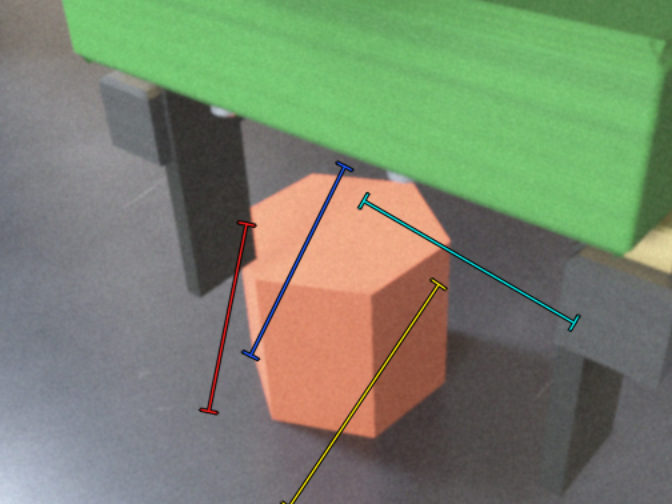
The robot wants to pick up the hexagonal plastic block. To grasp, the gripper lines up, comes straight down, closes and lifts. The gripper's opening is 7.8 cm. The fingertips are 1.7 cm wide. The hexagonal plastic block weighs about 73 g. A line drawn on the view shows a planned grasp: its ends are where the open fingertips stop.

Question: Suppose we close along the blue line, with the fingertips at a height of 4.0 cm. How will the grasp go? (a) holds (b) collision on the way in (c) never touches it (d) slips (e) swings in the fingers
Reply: a
